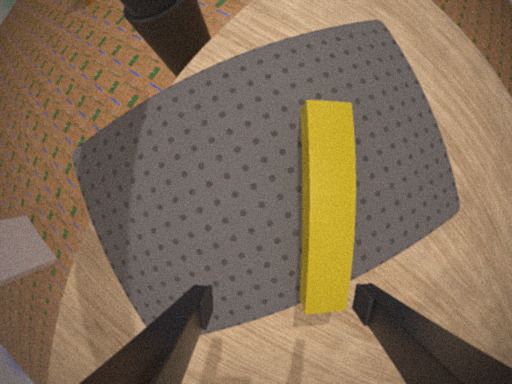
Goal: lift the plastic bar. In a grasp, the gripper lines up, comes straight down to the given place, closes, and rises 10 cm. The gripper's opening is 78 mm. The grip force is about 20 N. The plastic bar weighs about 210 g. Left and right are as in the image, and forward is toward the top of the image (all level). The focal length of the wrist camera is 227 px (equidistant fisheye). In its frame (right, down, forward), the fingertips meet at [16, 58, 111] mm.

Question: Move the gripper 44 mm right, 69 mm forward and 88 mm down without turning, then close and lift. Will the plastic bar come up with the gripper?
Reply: Yes.
